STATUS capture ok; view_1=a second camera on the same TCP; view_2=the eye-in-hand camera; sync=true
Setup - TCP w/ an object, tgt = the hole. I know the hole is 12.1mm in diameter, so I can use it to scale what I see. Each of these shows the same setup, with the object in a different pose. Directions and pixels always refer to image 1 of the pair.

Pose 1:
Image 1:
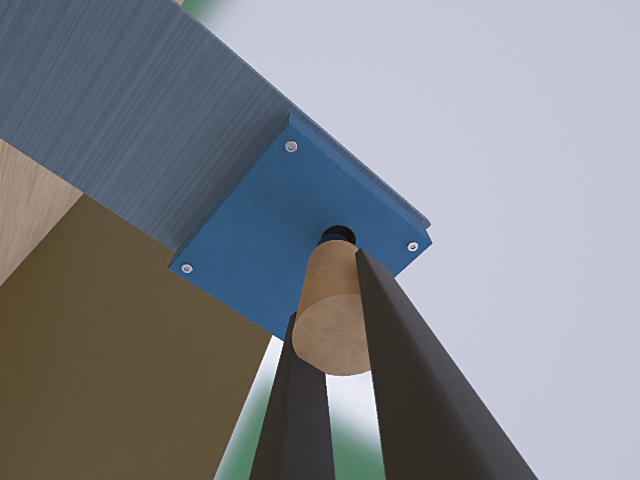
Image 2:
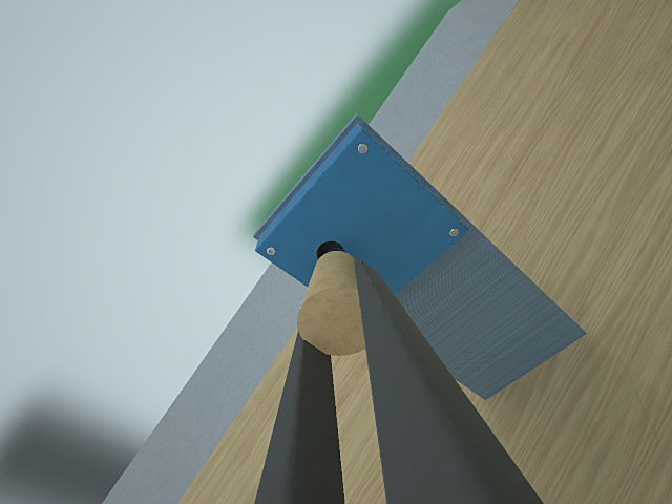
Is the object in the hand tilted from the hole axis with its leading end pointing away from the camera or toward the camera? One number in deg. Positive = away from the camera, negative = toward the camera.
-2

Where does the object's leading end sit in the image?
(333,247)

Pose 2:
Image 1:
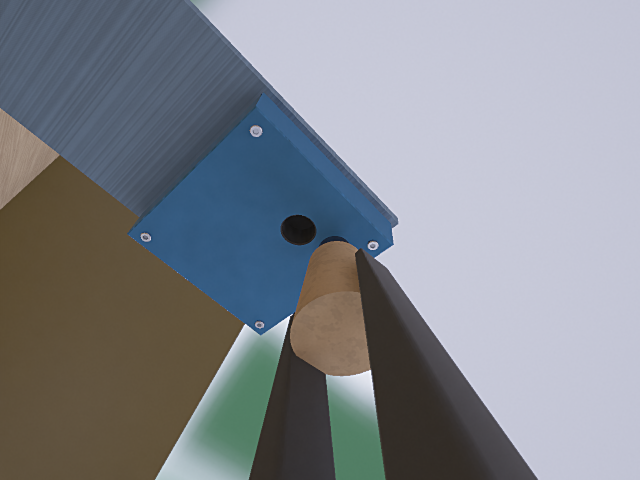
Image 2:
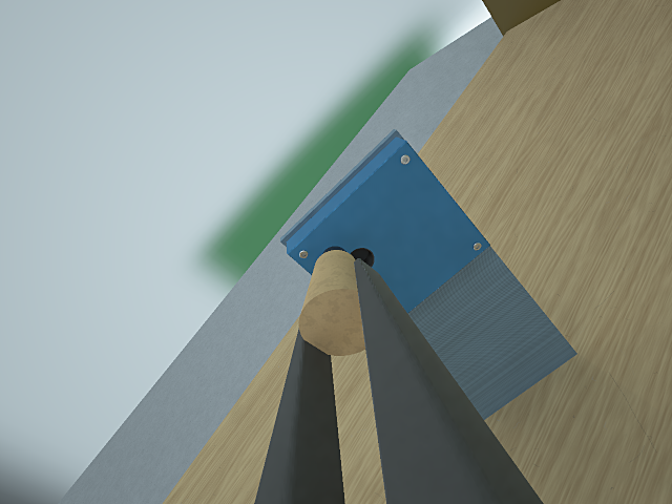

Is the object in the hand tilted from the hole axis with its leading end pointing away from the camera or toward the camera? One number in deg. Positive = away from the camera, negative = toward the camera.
6

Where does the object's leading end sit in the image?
(334,249)

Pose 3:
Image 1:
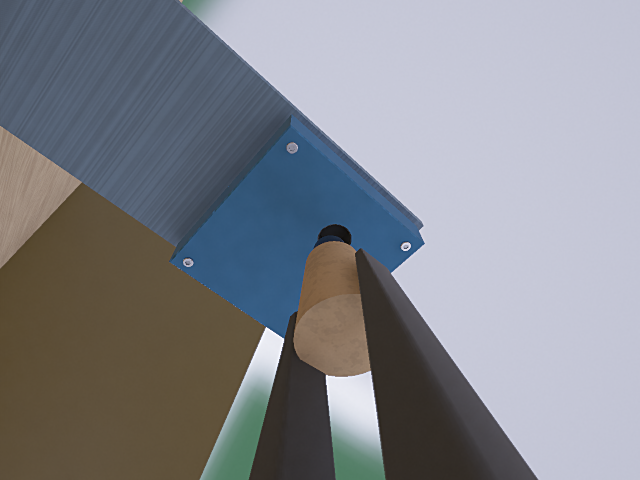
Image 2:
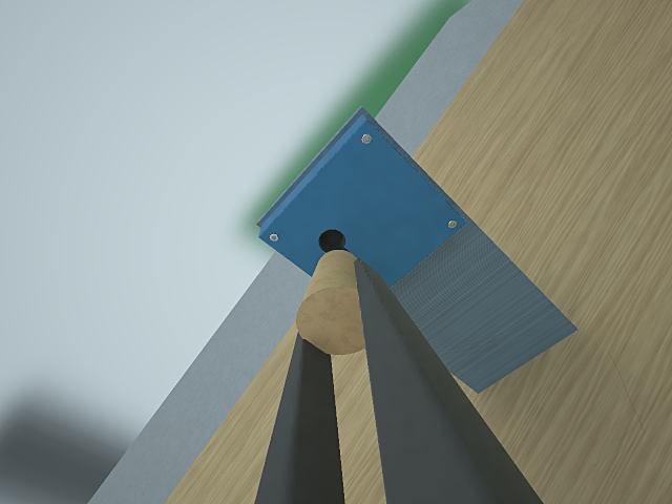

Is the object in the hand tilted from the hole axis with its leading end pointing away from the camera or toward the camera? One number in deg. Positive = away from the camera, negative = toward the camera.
-1

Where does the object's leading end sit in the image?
(329,249)

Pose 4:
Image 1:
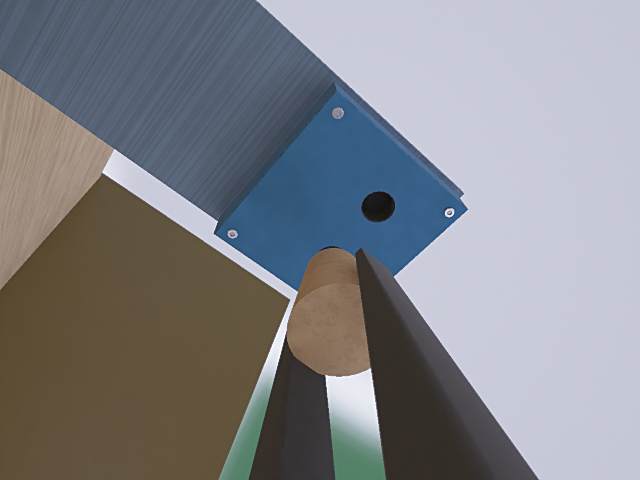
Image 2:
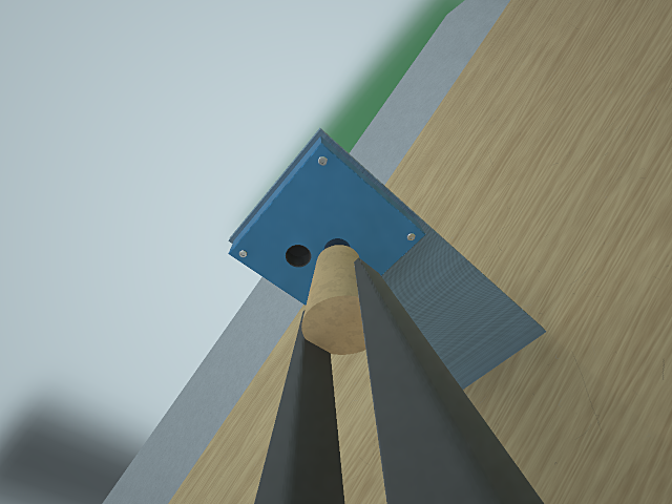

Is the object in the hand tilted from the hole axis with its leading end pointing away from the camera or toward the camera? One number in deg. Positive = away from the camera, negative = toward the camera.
7

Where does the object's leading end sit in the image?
(331,260)

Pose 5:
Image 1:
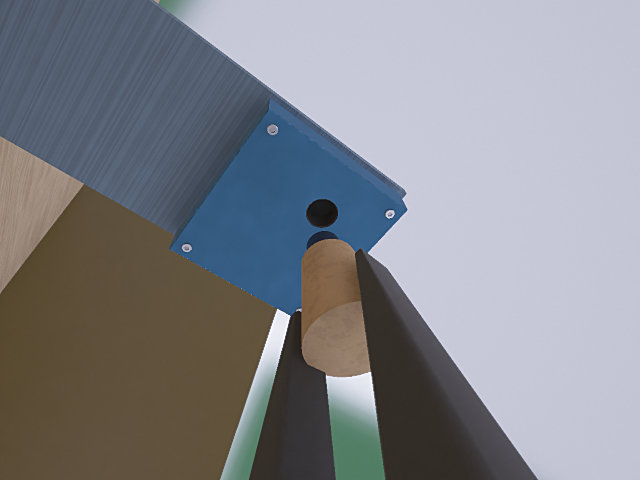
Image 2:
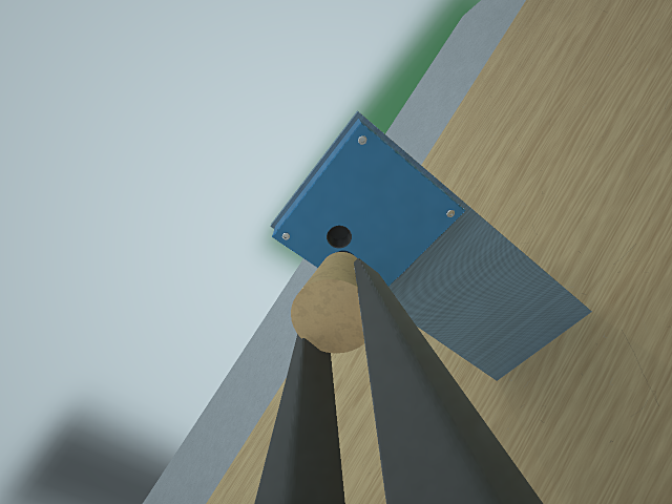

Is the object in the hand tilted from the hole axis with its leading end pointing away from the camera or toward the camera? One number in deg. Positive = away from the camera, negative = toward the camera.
-5

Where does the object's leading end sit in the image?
(322,244)

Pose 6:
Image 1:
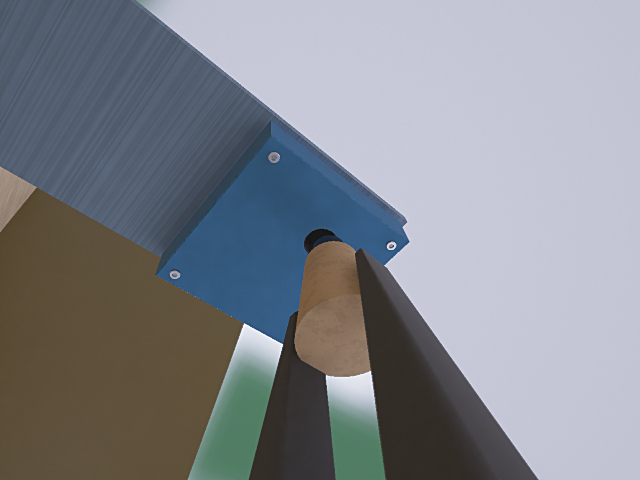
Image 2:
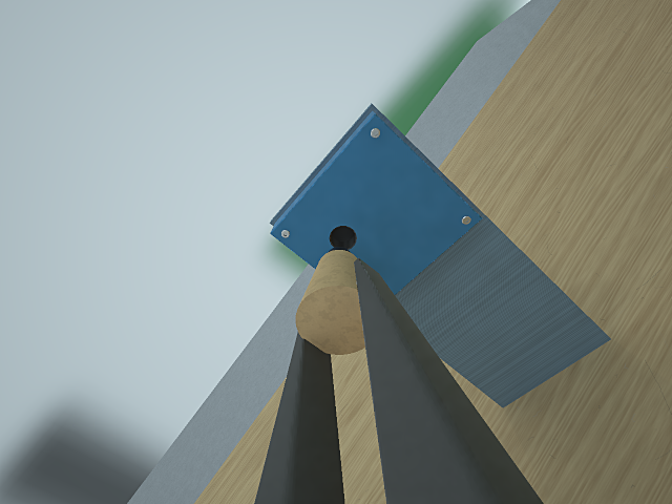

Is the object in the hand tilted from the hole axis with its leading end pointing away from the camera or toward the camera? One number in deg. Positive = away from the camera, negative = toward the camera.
2

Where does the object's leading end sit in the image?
(328,249)
